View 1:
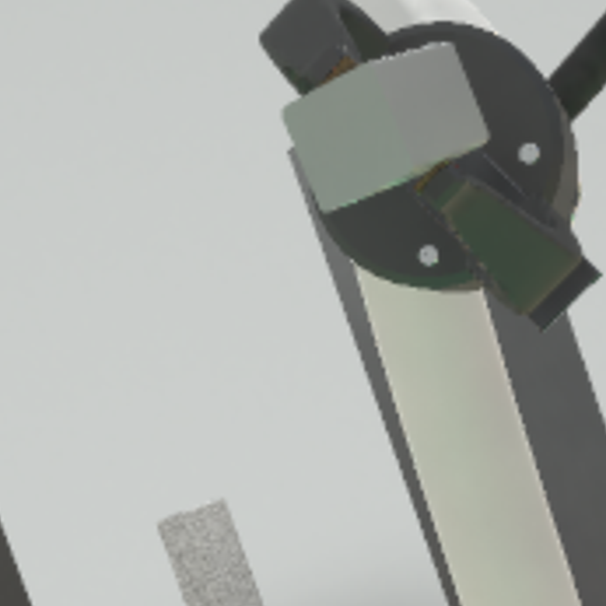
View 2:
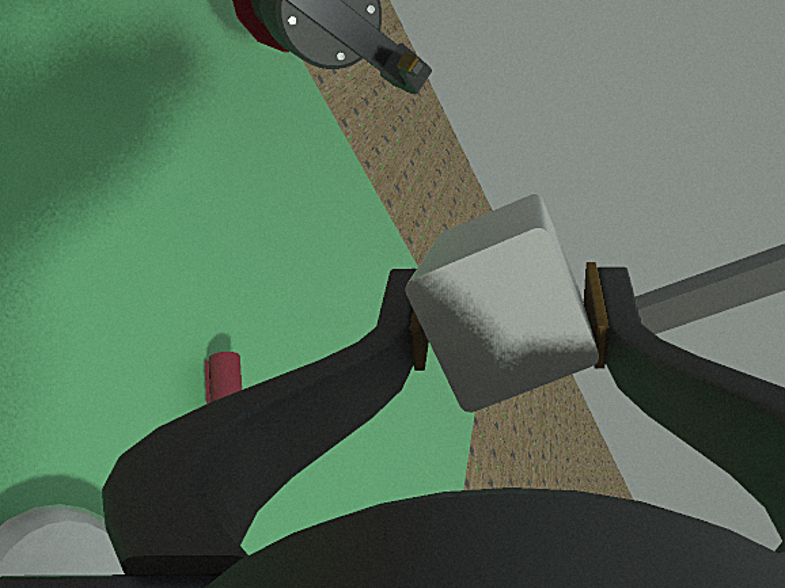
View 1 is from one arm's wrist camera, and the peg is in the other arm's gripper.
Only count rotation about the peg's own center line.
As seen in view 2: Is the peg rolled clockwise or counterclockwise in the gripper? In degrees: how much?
23° counterclockwise
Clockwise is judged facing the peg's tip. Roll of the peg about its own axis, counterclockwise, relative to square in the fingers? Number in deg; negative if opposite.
-23
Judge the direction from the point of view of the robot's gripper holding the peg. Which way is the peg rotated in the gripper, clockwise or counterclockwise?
Counterclockwise
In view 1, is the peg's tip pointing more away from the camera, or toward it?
Toward
